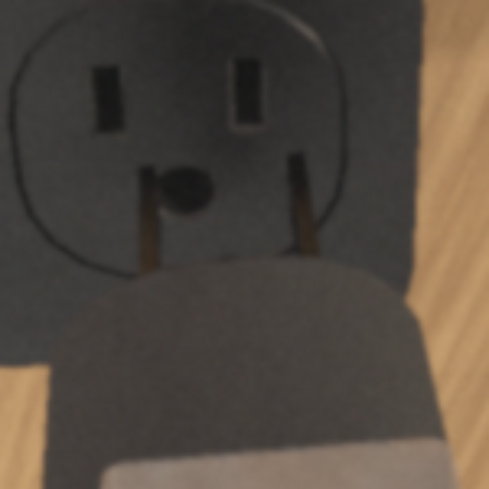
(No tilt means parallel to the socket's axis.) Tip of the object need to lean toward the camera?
No

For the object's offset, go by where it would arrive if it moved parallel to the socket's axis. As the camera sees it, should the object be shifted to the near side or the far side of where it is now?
the near side

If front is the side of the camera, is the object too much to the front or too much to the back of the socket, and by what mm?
Too much to the back, 3.3 mm.

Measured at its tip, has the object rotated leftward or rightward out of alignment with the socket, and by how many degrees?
Leftward, 1.7°

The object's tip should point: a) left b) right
b

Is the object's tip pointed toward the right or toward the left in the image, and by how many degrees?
Toward the left, 1.7°

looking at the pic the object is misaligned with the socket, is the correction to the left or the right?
to the left

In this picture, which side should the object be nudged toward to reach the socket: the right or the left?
It should be nudged toward the left.
